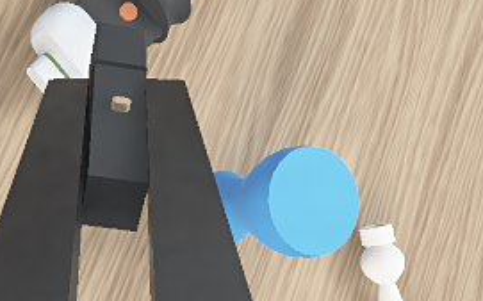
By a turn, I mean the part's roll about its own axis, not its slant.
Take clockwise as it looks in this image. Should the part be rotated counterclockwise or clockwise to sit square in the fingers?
Counterclockwise
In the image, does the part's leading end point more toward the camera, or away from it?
Away
